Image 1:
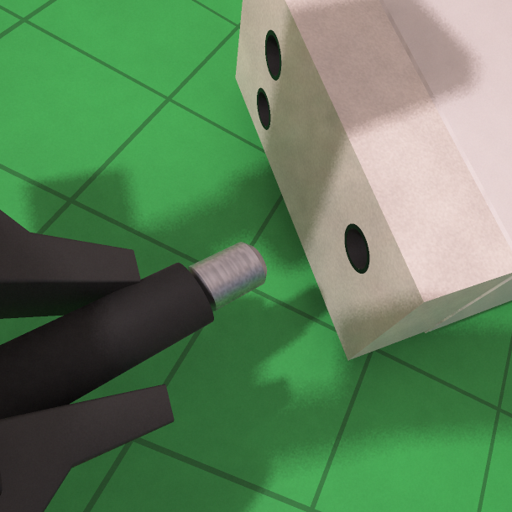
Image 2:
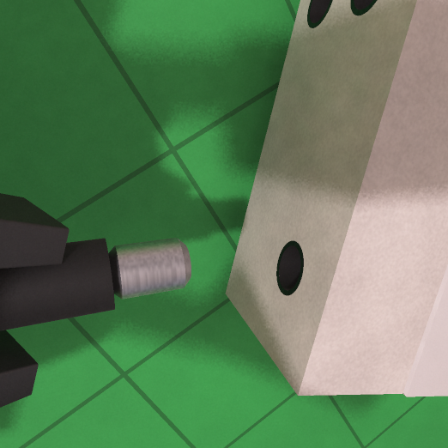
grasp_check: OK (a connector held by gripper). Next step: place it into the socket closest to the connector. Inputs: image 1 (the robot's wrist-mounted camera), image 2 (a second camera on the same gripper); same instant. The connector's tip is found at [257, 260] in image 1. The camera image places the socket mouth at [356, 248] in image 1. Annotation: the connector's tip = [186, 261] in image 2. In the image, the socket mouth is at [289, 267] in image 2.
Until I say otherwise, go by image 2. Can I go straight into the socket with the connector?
No. Tilt the connector's tail end 16° up in the image and 3° closer to the camera, pivoting on its tip. Shift the connector 1 mm up in the image and 6 mm farther from the camera. Then slide it straight in.

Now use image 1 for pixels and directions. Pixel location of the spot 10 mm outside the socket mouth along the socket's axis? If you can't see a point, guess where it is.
[319, 257]

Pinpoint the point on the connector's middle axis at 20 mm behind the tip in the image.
[164, 308]

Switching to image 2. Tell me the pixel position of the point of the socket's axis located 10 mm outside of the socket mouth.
[250, 262]

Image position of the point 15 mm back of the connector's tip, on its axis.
[103, 274]

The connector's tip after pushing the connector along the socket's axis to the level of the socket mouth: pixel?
[301, 276]

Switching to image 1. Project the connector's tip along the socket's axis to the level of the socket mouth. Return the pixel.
[363, 236]
